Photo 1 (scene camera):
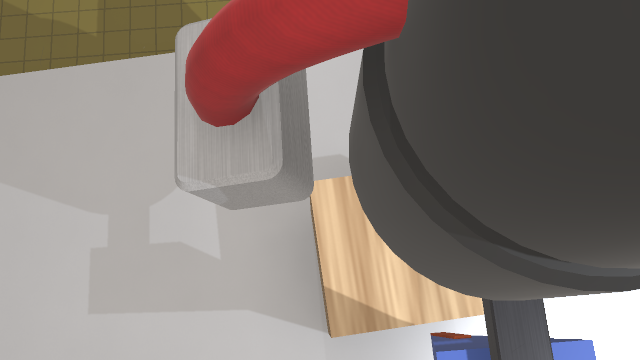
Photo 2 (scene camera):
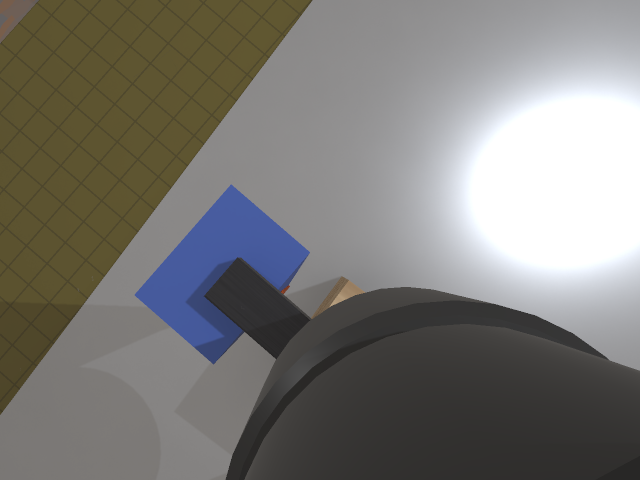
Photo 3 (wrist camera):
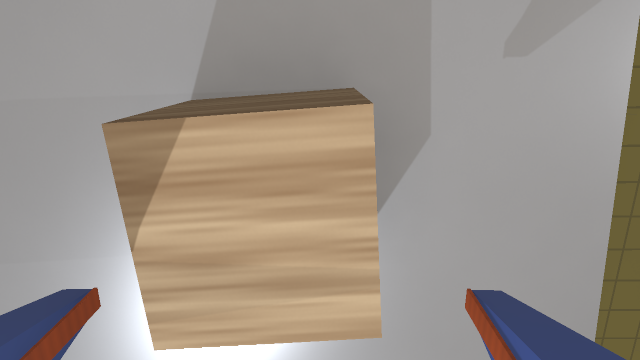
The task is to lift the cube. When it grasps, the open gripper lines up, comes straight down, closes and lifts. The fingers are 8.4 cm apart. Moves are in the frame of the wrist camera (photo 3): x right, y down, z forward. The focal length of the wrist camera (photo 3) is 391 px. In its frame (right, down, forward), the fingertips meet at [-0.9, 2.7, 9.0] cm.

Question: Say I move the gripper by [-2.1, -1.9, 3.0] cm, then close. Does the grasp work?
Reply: No
